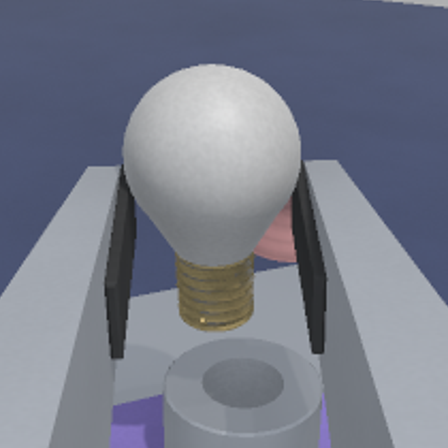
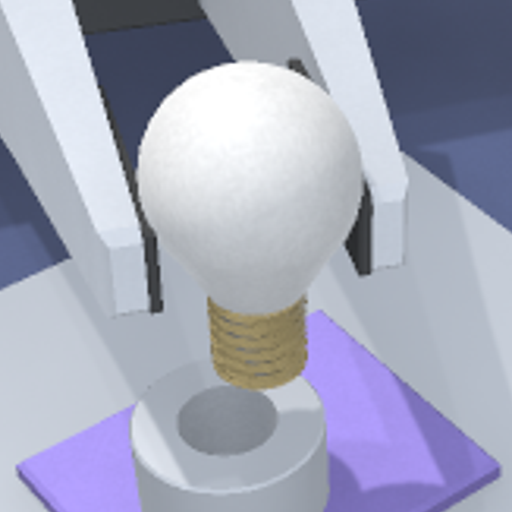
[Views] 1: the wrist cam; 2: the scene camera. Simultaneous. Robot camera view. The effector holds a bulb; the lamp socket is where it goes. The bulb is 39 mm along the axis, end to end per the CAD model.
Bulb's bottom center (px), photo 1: (216, 311)
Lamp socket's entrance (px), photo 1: (242, 382)
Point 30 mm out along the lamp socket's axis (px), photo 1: (247, 212)
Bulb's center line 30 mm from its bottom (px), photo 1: (211, 134)
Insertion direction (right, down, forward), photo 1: [-0.01, 0.89, 0.45]
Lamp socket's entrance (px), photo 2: (227, 419)
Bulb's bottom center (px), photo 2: (259, 360)
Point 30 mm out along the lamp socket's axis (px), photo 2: (207, 233)
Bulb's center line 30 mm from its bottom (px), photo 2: (250, 153)
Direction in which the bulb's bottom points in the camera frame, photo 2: [-0.04, 0.75, 0.66]
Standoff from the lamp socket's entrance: 11 mm
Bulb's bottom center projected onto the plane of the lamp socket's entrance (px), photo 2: (265, 427)
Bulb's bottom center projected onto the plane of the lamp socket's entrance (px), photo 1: (215, 371)
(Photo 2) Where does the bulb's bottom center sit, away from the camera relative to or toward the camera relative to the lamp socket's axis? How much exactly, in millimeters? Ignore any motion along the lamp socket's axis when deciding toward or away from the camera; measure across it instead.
Toward, 2 mm
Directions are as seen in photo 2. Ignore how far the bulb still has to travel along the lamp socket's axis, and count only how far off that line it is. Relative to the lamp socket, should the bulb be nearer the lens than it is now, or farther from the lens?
Farther
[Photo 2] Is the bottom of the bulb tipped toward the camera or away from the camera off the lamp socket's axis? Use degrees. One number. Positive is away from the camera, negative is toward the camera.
-2
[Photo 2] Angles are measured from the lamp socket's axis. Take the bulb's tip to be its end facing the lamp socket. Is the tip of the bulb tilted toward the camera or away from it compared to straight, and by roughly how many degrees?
Toward the camera, 2°
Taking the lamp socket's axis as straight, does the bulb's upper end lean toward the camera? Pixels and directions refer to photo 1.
Yes
